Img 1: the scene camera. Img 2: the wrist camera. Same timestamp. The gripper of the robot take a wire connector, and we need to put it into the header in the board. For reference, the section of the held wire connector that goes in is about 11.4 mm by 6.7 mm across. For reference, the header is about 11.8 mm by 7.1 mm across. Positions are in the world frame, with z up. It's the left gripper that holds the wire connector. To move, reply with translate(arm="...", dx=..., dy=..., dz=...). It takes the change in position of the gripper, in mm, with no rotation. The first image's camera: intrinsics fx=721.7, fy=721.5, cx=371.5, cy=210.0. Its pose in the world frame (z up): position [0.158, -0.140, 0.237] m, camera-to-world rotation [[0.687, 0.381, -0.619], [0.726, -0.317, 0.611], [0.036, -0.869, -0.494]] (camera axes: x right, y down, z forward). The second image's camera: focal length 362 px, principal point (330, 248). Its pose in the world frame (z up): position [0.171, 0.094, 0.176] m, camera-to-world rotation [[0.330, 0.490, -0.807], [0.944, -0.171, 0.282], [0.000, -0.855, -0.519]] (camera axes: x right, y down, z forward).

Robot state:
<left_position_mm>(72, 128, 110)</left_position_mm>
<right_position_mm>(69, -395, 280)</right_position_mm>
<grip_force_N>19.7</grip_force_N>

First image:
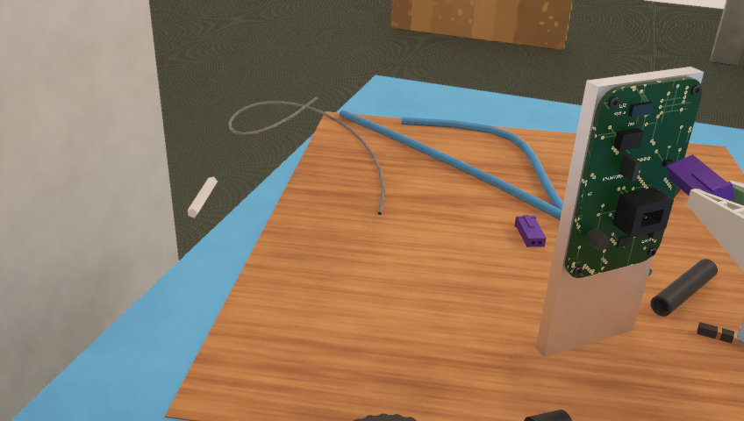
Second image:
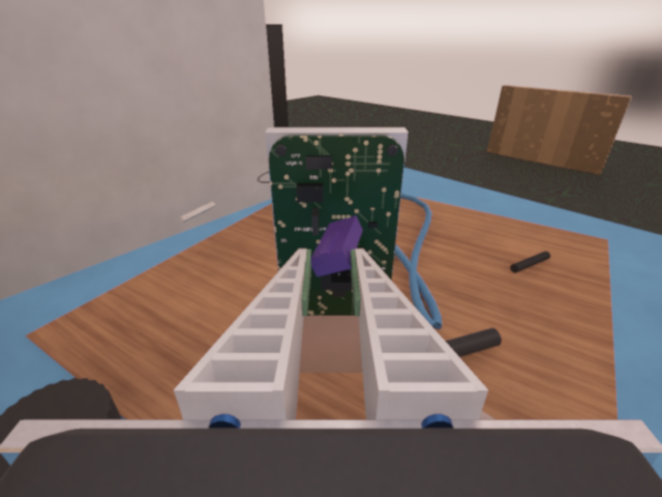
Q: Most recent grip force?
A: 19.7 N
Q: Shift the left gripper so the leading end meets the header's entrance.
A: translate(arm="left", dx=-7, dy=2, dz=-29)
